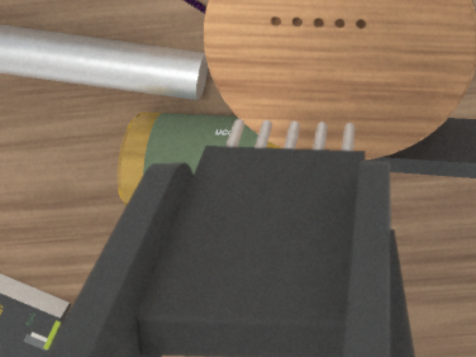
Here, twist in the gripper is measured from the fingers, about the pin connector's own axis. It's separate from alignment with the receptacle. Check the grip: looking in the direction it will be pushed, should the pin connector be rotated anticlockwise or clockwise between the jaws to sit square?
It should be rotated anticlockwise between the jaws.
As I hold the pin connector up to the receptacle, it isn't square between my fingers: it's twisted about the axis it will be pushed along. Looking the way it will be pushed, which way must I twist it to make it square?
Counterclockwise
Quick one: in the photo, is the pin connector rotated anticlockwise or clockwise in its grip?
It's rotated clockwise in its grip.
